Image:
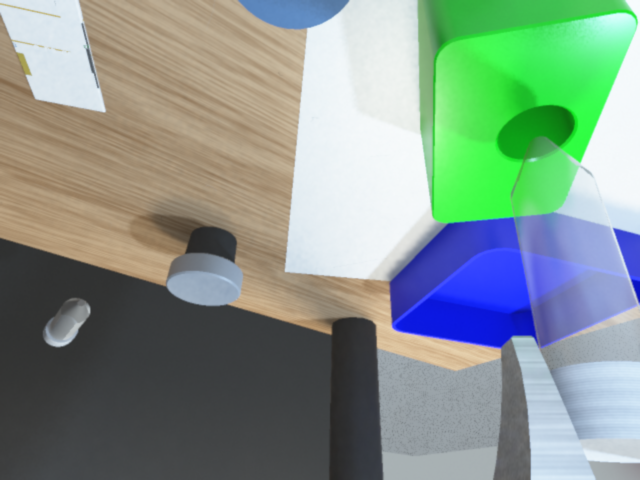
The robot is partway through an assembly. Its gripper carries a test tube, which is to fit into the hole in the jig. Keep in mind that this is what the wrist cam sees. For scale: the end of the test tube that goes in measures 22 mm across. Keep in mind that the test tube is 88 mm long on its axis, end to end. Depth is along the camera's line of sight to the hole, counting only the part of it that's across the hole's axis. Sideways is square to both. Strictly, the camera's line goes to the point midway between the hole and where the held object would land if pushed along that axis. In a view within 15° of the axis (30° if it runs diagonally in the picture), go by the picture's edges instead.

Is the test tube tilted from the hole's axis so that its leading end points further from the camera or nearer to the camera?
further

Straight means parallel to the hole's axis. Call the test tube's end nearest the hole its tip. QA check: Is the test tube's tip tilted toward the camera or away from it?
The tip is tilted 2° away from the camera.

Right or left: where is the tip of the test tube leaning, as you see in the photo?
right

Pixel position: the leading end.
(538,143)

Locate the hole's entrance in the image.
(535,135)

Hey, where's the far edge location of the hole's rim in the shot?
(543,157)

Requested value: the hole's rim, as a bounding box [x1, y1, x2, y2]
[497, 106, 575, 161]

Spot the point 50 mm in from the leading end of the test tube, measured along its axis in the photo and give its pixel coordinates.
(575,283)

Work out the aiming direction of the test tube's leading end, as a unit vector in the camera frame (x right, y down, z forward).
[0.10, -0.83, 0.55]

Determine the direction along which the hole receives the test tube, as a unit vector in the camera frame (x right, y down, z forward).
[0.04, -0.83, 0.56]

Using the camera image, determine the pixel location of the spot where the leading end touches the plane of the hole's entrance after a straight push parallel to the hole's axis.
(536,135)

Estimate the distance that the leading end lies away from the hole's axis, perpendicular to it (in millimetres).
0 mm
